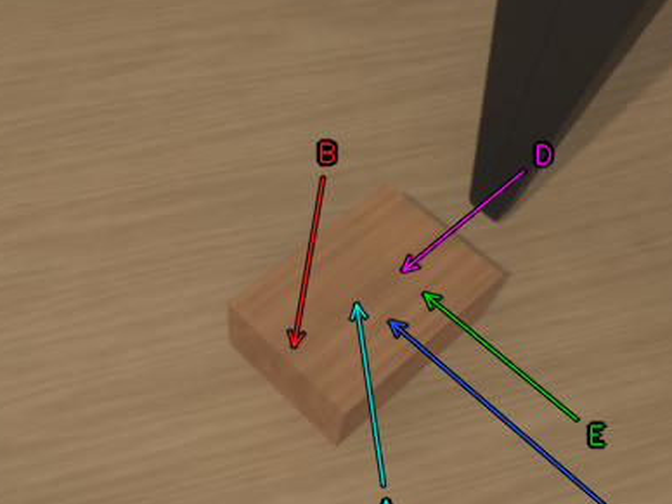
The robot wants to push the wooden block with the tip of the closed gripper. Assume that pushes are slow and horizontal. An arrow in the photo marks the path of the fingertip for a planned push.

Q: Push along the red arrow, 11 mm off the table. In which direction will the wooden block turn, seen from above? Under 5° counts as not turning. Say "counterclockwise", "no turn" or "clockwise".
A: counterclockwise
